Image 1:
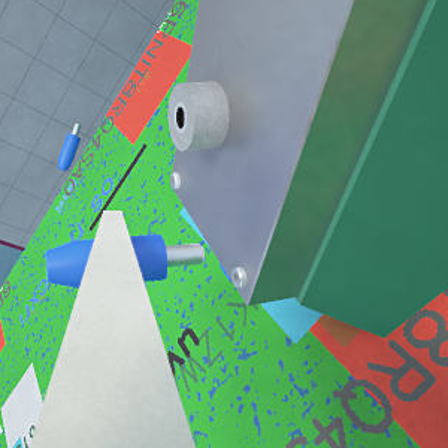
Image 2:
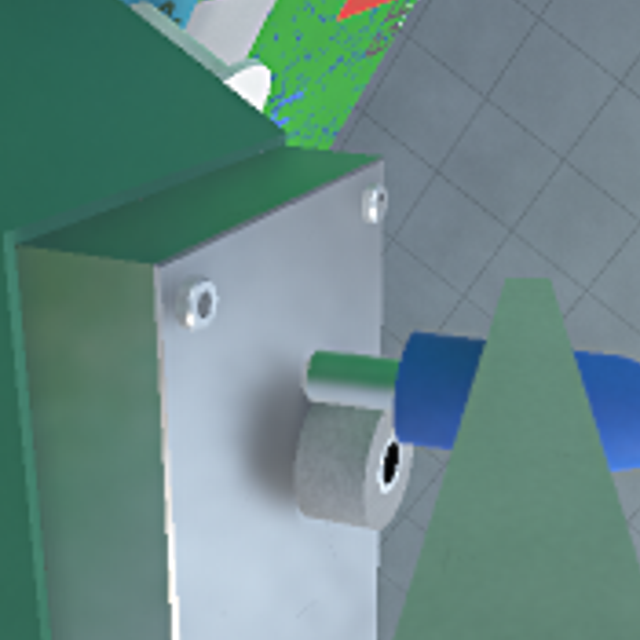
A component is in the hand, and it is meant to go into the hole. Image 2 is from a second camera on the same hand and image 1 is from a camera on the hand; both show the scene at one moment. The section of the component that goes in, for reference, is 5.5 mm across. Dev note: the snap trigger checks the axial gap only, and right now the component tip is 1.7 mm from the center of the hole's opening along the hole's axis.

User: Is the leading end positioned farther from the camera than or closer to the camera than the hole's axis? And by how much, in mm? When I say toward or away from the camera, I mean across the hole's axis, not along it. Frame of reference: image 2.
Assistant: closer, 36 mm
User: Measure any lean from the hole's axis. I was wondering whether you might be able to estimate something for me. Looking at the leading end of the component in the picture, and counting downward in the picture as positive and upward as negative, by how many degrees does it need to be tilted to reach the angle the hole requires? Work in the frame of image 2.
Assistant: -2°
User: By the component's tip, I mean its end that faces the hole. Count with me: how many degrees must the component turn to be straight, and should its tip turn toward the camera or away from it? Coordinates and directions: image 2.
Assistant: 4 degrees, away from the camera.
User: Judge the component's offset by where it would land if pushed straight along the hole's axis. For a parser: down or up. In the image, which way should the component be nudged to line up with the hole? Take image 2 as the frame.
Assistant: down
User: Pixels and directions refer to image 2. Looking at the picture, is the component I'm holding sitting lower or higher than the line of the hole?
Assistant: higher
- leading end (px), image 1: [201, 253]
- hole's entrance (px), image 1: [180, 117]
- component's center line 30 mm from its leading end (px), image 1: [86, 263]
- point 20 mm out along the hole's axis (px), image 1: [109, 123]
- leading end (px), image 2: [308, 374]
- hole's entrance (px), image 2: [390, 463]
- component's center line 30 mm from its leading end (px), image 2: [591, 410]
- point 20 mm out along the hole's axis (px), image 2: [533, 488]
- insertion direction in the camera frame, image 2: [-0.96, -0.14, 0.23]
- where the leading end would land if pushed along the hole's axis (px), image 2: [293, 371]
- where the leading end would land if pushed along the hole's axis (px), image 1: [207, 252]
